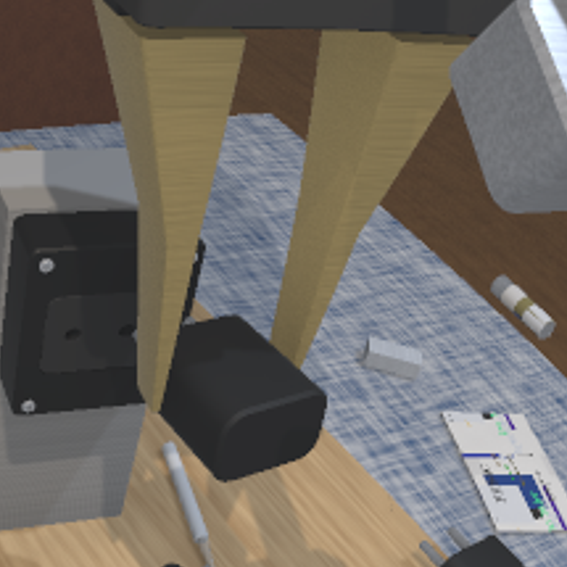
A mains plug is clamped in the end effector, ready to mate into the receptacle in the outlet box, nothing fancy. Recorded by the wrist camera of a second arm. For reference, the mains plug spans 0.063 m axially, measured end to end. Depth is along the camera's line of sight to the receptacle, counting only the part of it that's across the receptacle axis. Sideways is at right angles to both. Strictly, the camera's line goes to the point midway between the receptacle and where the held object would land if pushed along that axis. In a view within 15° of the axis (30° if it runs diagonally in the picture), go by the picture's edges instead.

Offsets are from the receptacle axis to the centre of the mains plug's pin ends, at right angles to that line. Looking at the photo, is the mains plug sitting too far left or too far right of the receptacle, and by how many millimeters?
Too far right, 19.3 mm

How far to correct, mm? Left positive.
19.3 mm

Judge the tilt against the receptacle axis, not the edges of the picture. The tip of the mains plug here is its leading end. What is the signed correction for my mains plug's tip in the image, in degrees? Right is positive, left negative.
11°

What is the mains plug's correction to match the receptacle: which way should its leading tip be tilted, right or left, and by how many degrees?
Right, 11 degrees

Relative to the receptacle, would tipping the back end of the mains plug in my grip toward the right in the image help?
No
